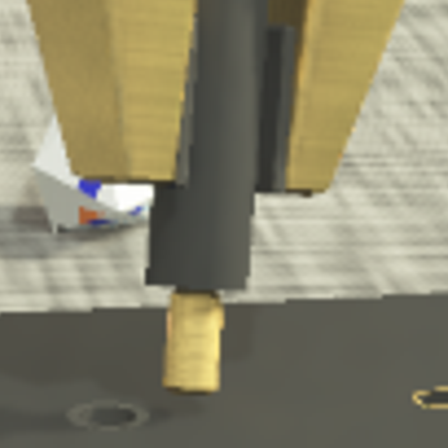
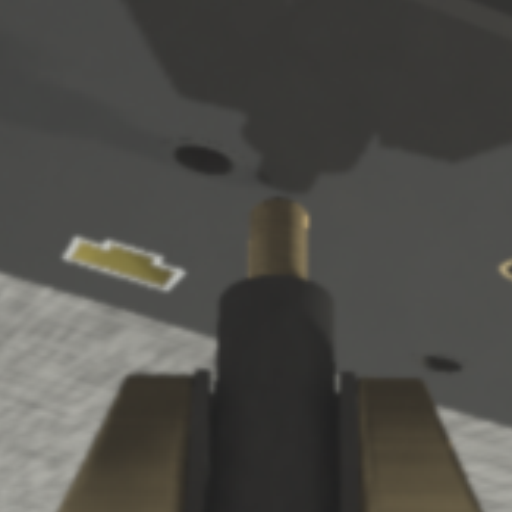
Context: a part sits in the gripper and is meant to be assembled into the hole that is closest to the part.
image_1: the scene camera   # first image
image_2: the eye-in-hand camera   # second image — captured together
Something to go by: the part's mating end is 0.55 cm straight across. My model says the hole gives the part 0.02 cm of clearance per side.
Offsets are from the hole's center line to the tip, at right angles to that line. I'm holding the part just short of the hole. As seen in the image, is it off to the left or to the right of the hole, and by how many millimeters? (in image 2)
To the right, 8.0 mm

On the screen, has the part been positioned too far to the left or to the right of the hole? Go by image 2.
It has been positioned too far to the right.

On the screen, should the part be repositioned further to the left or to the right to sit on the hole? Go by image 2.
It should be repositioned further to the left.

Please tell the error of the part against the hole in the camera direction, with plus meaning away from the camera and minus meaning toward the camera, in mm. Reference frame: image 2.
+2.3 mm

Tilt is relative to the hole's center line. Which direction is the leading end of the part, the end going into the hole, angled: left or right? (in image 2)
left

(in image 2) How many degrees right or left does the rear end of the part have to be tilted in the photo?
9° left.

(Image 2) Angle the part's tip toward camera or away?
toward
